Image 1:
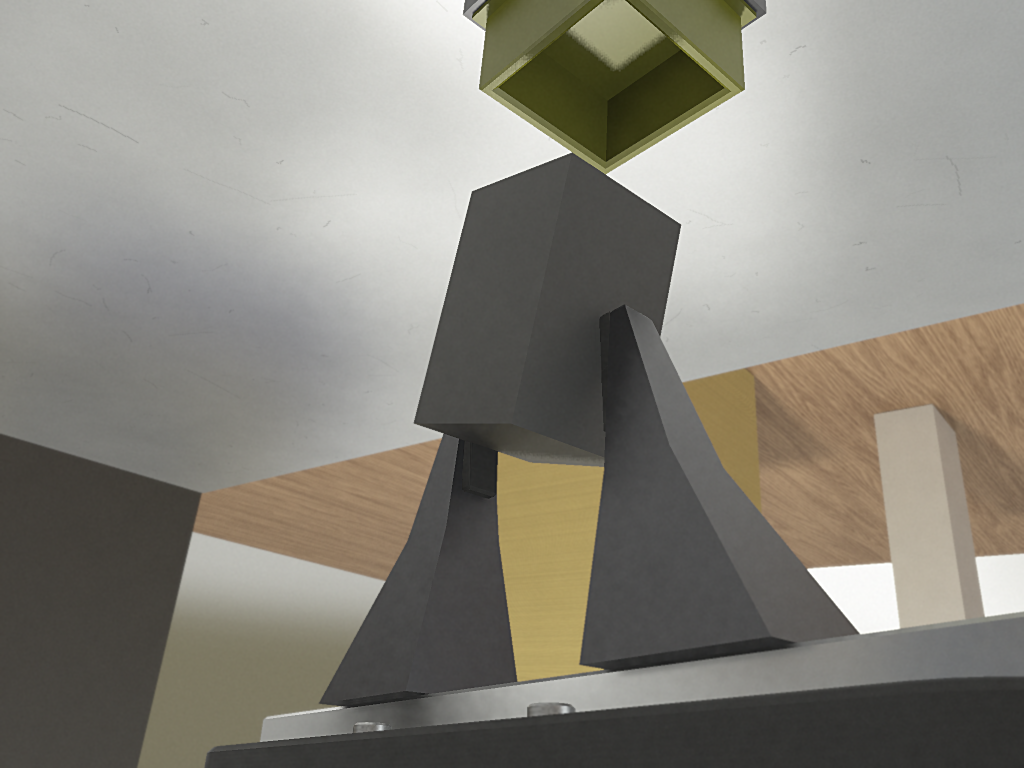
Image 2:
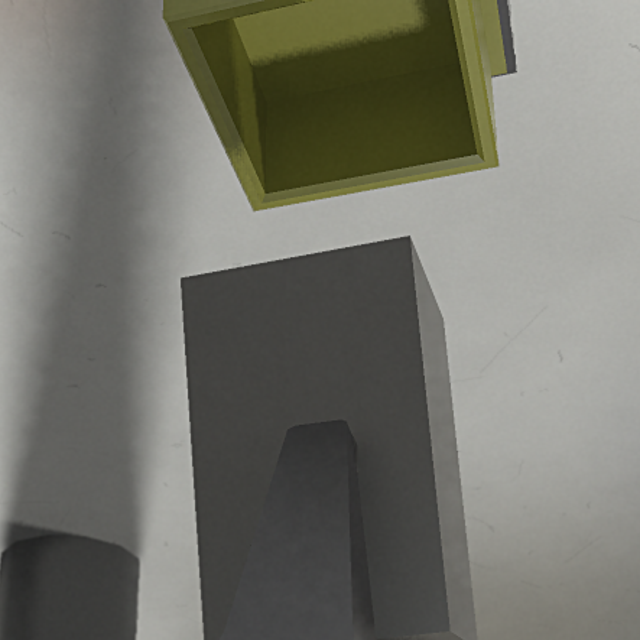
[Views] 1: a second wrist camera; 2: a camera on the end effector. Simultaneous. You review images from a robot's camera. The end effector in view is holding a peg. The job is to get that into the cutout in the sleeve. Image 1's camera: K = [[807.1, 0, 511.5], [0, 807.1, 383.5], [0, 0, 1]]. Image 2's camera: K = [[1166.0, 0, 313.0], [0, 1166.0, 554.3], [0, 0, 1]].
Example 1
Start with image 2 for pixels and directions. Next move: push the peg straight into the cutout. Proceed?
No. Swing the peg's tail end 4° left and 13° toward the camera, pivoting on its tip. Shift the peg 3.1 mm right and 4.2 mm toward the camera. Then guide it straight in.
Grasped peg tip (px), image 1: [574, 207]
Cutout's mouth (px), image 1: [609, 91]
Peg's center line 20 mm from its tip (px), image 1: [549, 322]
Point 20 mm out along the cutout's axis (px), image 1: [607, 183]
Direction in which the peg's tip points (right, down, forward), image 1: [0.22, -0.95, 0.22]
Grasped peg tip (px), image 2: [320, 299]
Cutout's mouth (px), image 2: [344, 100]
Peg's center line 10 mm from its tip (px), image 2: [328, 384]
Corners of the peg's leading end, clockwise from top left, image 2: [180, 277], [410, 235], [443, 319], [249, 351]
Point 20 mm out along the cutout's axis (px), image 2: [347, 237]
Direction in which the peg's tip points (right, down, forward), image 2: [-0.08, -0.98, 0.17]
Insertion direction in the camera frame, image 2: [-0.01, -0.92, 0.40]
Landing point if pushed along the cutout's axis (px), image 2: [319, 127]
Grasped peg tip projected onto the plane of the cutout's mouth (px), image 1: [580, 89]
